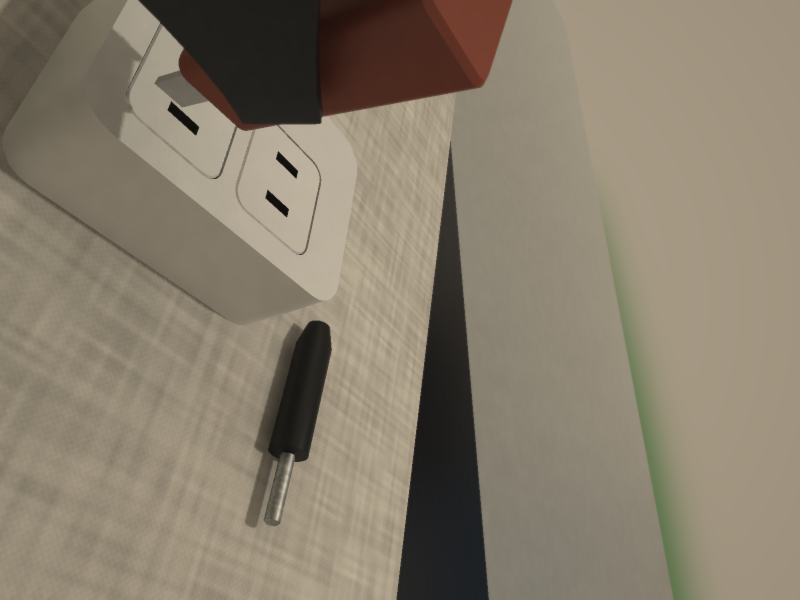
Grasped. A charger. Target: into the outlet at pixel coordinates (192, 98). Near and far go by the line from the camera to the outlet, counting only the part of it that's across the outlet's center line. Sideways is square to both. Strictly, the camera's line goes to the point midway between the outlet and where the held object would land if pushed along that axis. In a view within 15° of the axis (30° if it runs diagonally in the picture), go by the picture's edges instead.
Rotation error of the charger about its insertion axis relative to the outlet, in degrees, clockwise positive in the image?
-4.2
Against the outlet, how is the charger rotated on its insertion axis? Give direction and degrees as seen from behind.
Anticlockwise 4.2°
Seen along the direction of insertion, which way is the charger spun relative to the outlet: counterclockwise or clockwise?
It's spun counterclockwise.
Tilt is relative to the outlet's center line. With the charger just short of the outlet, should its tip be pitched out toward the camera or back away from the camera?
Out toward the camera
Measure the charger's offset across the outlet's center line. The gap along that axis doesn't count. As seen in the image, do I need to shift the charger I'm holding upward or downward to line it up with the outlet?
downward
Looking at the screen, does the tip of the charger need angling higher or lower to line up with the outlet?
Lower
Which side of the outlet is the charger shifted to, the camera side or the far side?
The camera side, 11 mm.
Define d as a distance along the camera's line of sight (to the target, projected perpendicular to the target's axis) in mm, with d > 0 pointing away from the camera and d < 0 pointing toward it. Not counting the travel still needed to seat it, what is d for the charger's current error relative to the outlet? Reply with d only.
-11
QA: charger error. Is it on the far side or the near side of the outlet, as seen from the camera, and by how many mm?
Near side, 11 mm
